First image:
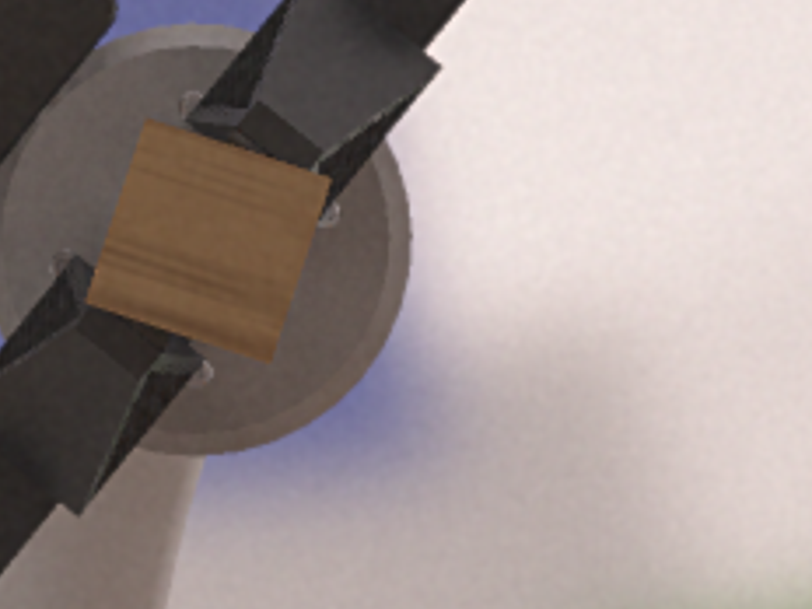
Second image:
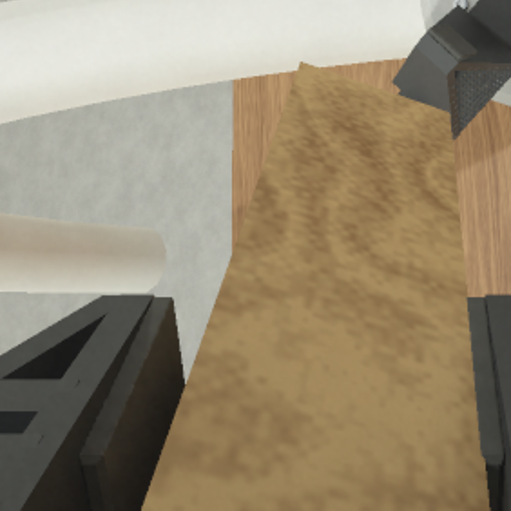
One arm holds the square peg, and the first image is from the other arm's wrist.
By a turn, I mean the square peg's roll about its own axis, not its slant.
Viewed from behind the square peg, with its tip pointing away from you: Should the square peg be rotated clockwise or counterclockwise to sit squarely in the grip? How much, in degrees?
counterclockwise, 21°
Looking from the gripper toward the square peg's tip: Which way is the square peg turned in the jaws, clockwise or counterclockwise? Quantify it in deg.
clockwise, 21°
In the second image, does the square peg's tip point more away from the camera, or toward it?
away
